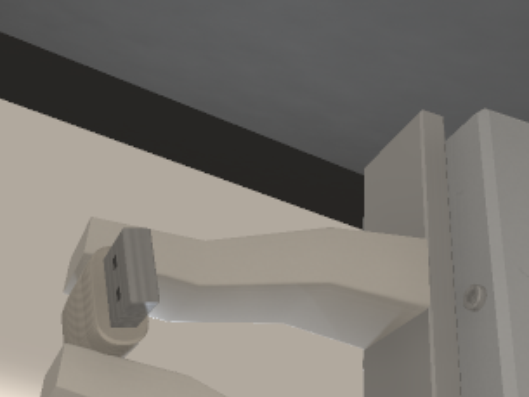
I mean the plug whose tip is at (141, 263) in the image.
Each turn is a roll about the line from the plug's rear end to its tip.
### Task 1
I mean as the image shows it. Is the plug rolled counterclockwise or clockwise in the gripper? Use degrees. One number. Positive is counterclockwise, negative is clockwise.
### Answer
+17
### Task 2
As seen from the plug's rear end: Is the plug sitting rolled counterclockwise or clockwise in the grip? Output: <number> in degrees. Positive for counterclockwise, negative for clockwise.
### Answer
-17
